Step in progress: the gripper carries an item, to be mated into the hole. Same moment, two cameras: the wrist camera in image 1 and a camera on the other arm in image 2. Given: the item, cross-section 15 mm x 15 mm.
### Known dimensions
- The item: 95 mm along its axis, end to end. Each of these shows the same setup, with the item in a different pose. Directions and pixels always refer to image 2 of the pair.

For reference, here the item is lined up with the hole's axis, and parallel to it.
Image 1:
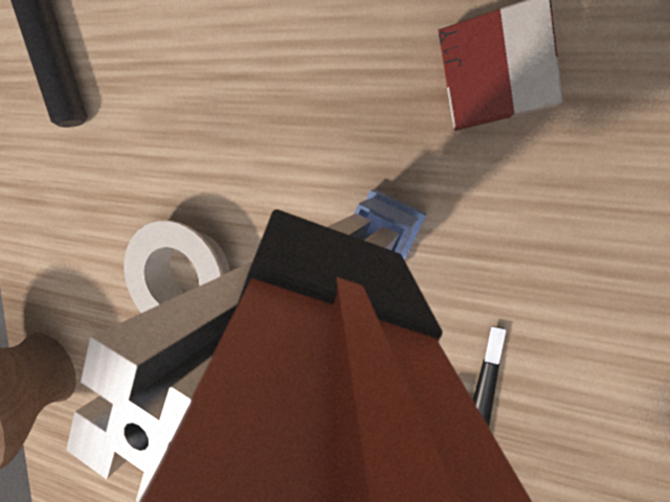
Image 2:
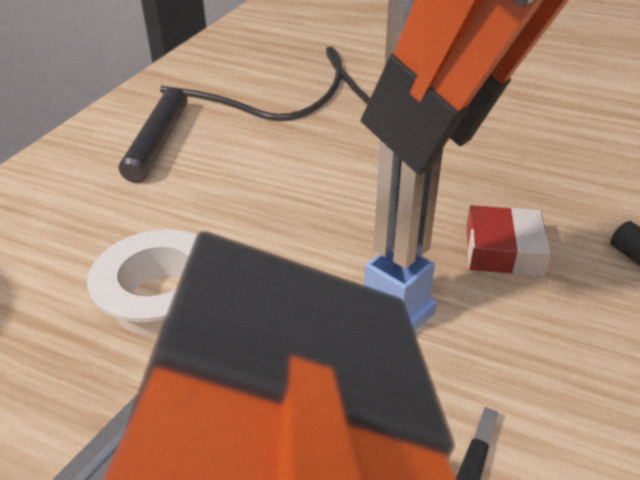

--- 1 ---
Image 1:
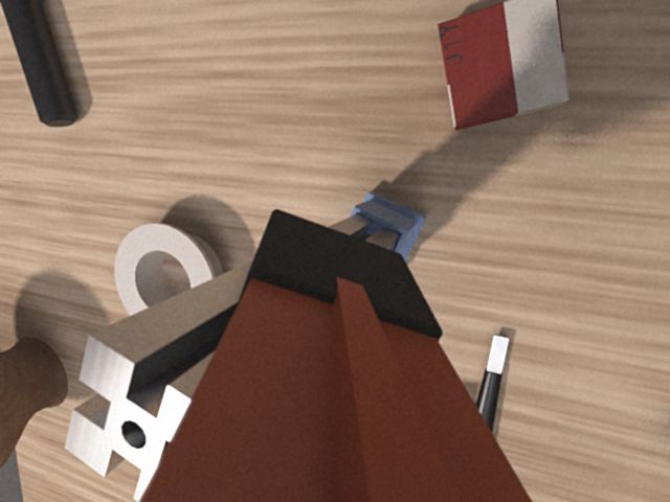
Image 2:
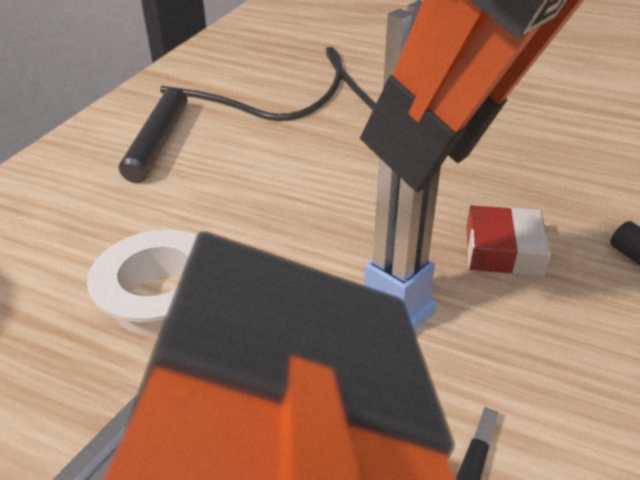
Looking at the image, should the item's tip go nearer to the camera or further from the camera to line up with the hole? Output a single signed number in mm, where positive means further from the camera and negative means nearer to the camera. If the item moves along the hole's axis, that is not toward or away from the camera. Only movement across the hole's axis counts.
-0.1

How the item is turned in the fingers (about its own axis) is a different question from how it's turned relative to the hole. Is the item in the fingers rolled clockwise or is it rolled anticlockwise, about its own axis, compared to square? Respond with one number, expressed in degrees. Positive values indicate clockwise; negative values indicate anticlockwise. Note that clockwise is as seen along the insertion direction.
0

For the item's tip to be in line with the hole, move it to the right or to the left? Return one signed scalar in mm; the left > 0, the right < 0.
0.0

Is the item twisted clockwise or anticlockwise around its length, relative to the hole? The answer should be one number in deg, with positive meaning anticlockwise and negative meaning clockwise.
0

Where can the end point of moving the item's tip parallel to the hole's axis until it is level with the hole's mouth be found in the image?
(400, 263)

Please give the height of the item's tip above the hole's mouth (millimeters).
0.5 mm

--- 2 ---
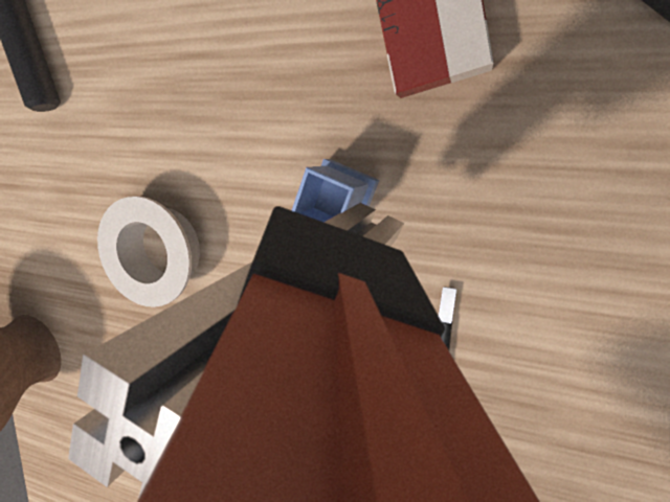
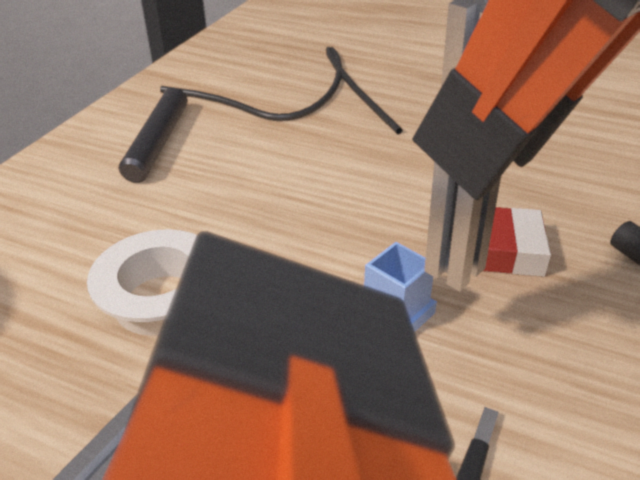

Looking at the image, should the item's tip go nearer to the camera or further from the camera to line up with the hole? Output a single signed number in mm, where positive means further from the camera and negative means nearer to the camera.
11.3

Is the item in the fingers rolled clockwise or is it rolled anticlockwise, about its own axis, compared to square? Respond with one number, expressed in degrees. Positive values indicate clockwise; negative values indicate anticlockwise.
0

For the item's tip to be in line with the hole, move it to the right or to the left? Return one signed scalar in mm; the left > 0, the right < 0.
19.6

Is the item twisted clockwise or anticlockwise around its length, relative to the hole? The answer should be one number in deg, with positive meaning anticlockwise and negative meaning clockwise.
-1

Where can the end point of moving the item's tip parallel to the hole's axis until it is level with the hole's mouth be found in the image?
(451, 291)

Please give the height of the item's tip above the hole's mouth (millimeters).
10.4 mm

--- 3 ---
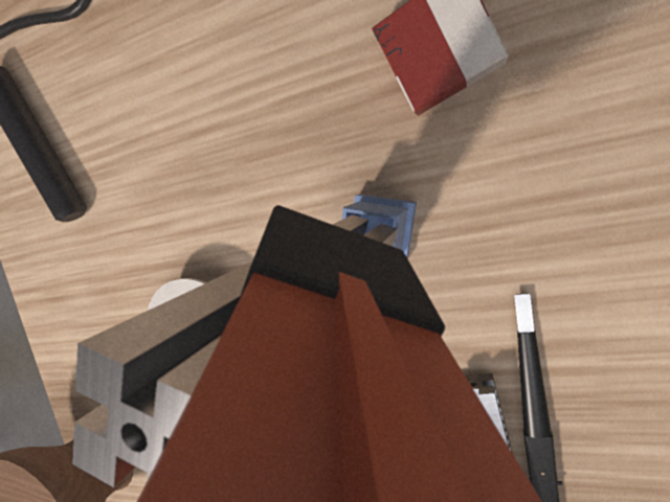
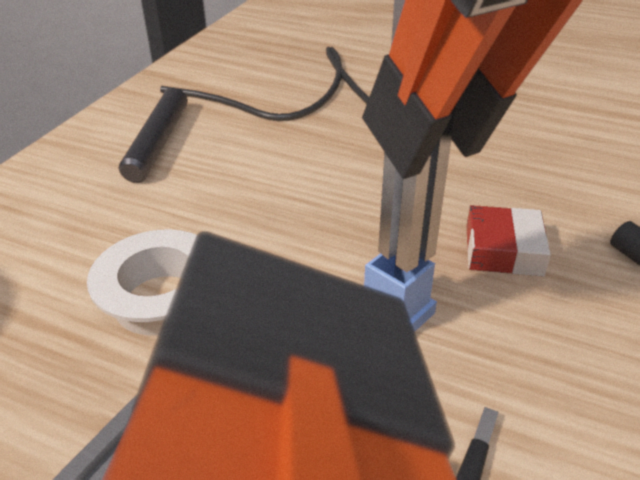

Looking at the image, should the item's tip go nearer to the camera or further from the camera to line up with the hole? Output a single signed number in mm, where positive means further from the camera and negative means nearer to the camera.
1.3

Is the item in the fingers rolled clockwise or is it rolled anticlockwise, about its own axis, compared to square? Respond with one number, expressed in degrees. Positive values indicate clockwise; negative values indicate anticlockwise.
-9

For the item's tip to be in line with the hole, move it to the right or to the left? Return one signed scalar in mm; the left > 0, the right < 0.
1.9

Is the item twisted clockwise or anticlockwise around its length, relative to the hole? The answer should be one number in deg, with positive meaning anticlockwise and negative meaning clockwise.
-8

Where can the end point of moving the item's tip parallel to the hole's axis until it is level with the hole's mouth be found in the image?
(405, 266)

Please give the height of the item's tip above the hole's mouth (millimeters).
6.4 mm

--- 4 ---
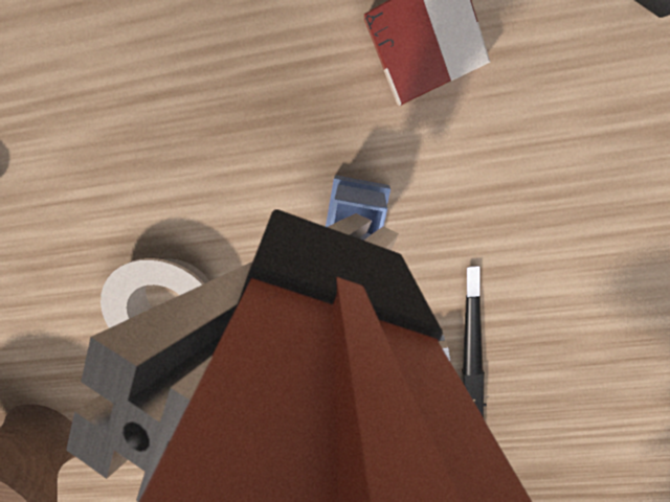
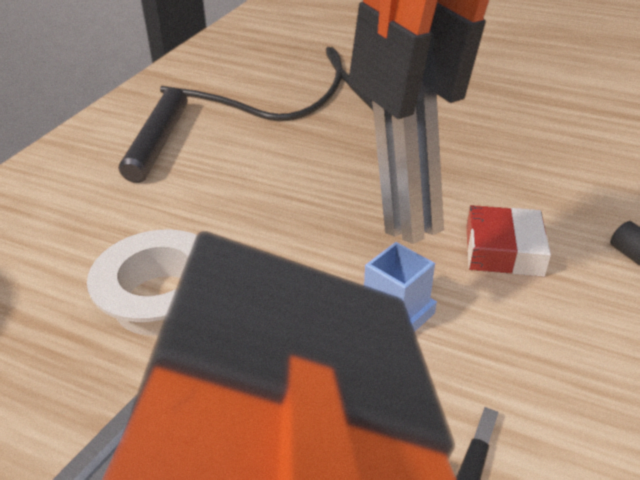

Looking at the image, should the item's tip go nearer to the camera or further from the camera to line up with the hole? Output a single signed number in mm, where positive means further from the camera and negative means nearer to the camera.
1.1

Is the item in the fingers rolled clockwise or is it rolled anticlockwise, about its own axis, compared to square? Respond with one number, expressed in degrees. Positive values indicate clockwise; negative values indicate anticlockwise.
0

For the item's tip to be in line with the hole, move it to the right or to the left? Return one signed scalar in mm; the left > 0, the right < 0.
3.9

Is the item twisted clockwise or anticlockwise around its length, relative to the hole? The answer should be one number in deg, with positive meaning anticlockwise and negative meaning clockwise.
-11

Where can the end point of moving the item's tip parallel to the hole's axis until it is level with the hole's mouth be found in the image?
(410, 266)

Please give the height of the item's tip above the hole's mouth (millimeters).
16.7 mm

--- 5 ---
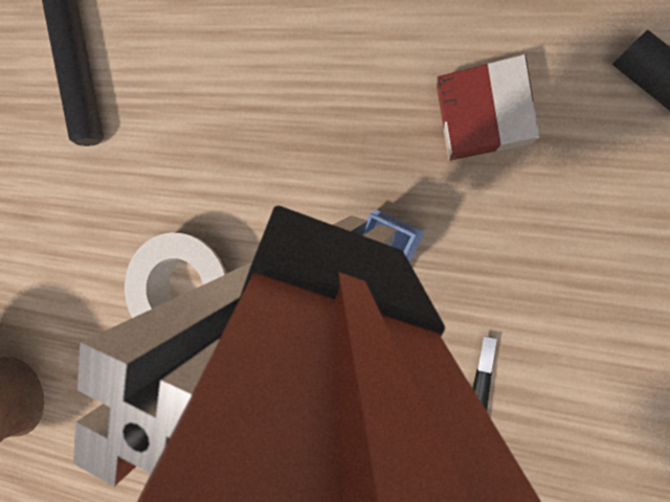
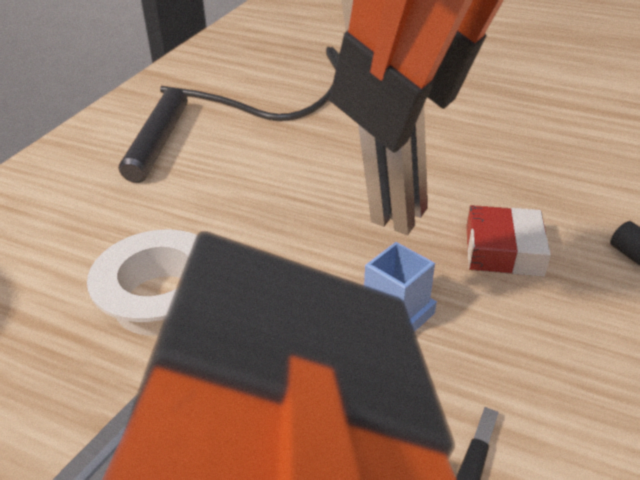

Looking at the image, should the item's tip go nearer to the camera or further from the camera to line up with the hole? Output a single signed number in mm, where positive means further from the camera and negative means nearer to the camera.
-1.5

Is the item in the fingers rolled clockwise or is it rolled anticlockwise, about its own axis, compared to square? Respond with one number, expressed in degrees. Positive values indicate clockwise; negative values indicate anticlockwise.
-8

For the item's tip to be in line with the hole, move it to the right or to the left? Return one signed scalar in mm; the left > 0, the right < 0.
-1.9

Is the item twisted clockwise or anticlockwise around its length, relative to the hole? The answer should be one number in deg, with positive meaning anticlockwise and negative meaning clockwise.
8

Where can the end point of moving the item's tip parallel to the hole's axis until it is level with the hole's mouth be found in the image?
(395, 260)

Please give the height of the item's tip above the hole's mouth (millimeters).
21.6 mm
